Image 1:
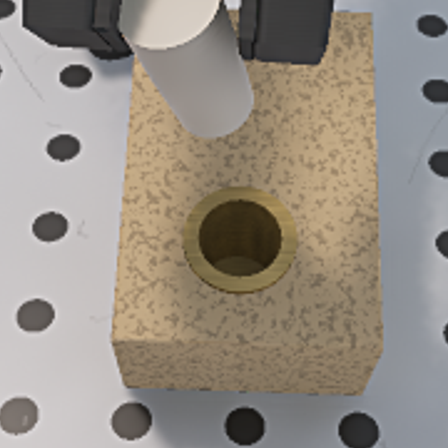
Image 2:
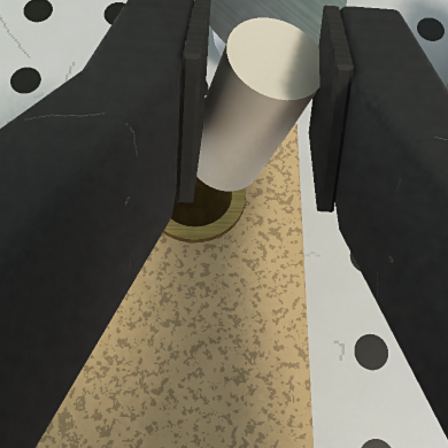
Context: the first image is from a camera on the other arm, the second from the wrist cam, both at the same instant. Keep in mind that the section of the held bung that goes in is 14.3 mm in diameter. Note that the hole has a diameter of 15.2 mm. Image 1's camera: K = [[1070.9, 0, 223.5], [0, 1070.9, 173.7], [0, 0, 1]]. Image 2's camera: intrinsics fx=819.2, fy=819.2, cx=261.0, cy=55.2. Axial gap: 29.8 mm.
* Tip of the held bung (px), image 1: (215, 103)
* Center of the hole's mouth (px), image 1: (240, 237)
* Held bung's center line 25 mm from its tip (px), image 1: (172, 14)
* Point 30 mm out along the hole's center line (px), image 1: (244, 162)
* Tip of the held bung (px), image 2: (224, 158)
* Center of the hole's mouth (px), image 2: (195, 193)
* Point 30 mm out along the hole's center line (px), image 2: (197, 106)
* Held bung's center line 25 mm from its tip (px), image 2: (270, 69)
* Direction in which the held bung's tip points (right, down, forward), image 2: [-0.31, 0.61, 0.73]
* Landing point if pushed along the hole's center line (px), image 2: (218, 240)
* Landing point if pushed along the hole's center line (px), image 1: (215, 184)
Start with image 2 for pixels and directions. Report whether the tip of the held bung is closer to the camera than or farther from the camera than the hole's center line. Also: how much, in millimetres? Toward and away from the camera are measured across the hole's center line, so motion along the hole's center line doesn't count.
Closer, 10.5 mm
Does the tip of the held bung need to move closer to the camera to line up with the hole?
No
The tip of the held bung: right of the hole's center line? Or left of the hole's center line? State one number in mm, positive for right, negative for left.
5.0
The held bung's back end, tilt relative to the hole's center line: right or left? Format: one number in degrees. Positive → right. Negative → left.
13.7
